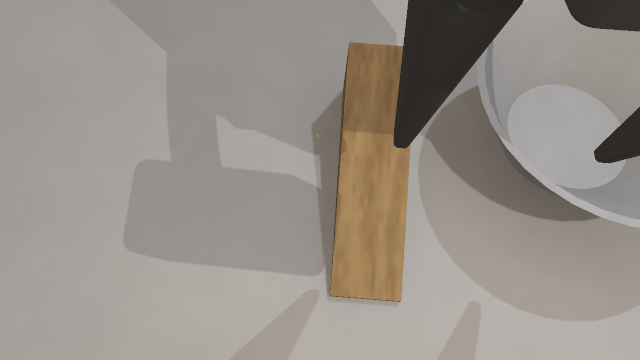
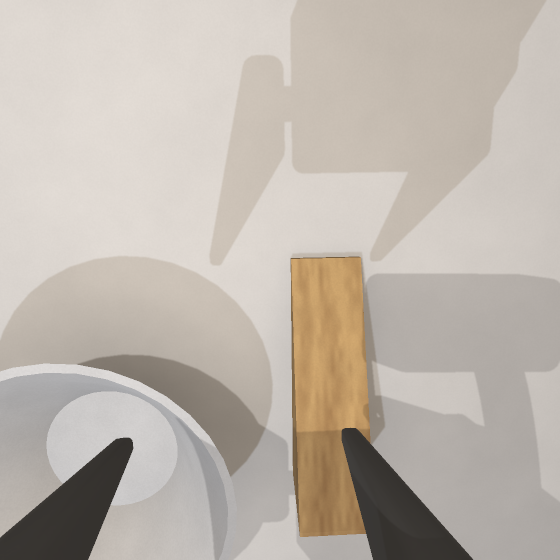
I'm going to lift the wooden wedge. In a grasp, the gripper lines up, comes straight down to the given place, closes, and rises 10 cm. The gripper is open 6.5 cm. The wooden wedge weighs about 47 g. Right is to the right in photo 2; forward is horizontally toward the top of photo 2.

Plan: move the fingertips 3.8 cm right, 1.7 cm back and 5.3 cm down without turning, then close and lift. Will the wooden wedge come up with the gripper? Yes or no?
Yes

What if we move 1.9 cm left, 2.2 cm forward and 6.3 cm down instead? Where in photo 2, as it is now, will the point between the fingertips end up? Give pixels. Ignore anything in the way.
(206, 314)

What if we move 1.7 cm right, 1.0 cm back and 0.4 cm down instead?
(292, 456)
